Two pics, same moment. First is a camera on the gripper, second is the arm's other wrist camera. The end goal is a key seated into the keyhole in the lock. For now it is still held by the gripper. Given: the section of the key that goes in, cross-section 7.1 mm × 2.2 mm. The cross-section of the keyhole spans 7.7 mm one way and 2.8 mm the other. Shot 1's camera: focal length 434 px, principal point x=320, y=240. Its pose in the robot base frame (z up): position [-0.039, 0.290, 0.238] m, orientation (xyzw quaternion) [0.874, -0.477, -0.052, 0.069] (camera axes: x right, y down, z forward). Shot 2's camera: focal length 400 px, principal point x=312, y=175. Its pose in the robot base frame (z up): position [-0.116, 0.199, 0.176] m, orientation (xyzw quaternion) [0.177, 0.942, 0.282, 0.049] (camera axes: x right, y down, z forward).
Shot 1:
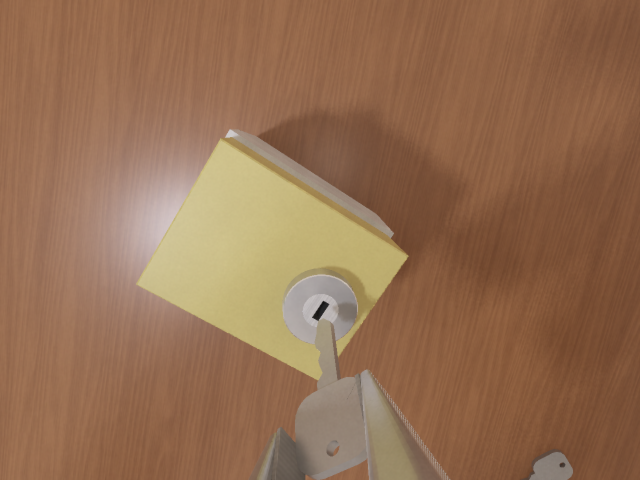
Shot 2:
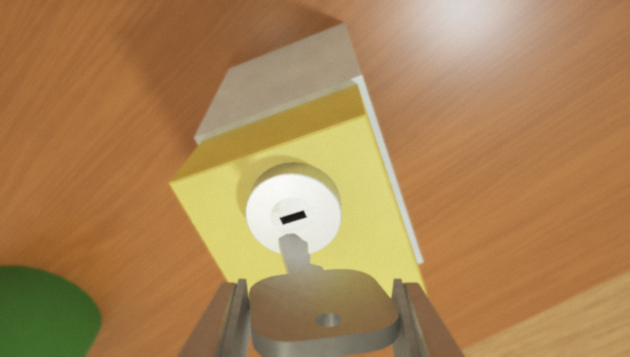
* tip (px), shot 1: x=322, y=321
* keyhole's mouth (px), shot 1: x=320, y=310
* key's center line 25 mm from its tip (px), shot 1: x=329, y=382
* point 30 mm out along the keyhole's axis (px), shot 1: x=329, y=350
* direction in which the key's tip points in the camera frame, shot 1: [-0.07, -0.57, 0.82]
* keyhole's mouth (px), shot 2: x=293, y=217
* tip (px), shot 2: x=290, y=237
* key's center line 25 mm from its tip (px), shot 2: x=306, y=275
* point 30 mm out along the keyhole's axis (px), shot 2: x=281, y=291
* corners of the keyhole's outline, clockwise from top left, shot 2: x=278, y=217, x=303, y=209, x=307, y=217, x=282, y=225
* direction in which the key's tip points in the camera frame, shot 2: [-0.18, -0.16, 0.97]
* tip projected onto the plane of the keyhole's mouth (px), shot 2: x=293, y=218
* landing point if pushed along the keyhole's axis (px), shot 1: x=320, y=310
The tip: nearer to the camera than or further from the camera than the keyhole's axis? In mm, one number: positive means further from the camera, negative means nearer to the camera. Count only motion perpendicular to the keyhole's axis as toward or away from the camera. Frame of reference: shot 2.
+0.2
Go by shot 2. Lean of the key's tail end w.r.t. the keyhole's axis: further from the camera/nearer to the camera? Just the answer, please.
nearer
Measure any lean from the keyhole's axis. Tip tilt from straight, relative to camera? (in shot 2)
19° away from the camera.
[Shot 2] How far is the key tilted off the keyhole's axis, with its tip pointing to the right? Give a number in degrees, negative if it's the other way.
-10
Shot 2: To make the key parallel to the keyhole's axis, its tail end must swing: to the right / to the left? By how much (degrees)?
10° left
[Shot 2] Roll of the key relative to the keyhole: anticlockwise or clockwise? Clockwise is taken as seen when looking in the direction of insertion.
clockwise
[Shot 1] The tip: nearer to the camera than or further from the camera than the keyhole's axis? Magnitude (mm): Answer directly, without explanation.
0.2 mm nearer
